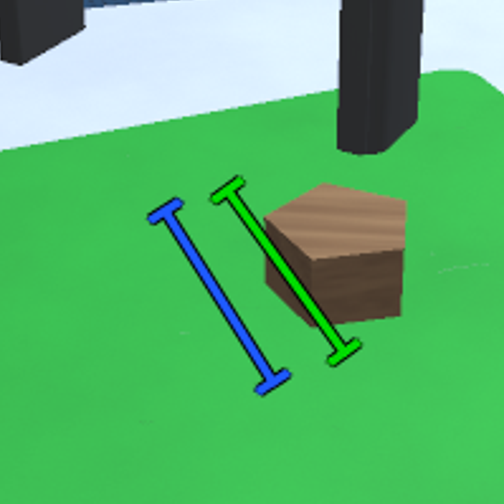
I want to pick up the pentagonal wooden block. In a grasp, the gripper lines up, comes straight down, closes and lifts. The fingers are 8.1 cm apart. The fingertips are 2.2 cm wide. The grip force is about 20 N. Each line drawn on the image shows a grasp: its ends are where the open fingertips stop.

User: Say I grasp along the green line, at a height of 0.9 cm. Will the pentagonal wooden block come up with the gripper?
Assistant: Yes.
